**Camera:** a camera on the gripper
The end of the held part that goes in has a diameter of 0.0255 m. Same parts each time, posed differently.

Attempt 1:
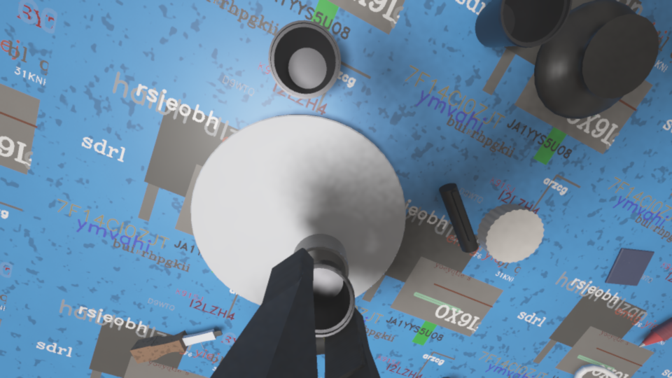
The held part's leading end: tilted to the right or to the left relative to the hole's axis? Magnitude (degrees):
5 degrees right
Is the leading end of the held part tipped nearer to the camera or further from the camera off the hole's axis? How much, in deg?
19 degrees further
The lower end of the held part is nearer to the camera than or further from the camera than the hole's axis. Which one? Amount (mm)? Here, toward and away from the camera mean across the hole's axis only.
0.0 mm
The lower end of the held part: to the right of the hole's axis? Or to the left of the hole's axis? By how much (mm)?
2.9 mm right
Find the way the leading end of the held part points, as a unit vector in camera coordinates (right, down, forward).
[0.04, 0.03, 1.00]

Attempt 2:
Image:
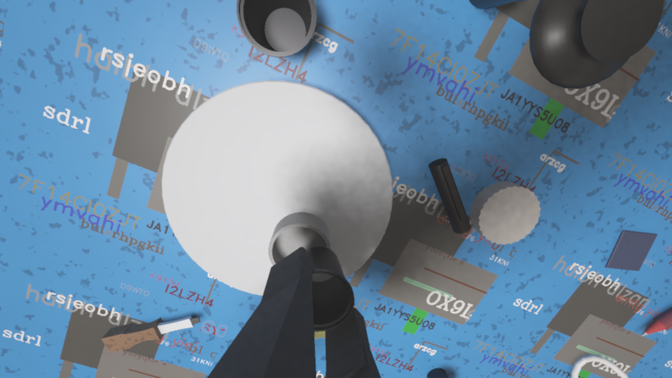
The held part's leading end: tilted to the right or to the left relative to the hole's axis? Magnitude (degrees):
0 degrees
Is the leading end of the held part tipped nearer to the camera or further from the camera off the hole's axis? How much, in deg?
0 degrees
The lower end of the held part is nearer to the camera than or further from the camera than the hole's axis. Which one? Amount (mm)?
8.2 mm further
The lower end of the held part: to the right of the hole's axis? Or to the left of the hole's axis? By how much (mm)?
12.0 mm right
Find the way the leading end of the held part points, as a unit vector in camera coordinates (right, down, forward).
[-0.06, -0.29, 0.95]
